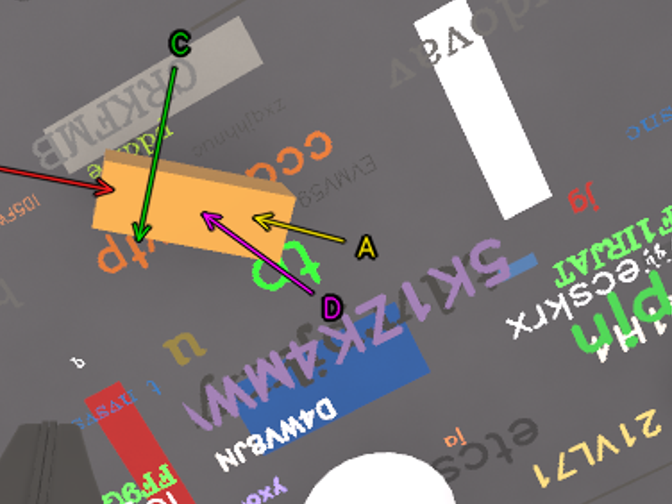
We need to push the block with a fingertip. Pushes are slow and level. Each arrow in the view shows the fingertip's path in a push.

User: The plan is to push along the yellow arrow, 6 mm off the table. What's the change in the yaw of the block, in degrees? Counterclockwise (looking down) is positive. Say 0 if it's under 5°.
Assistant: 0
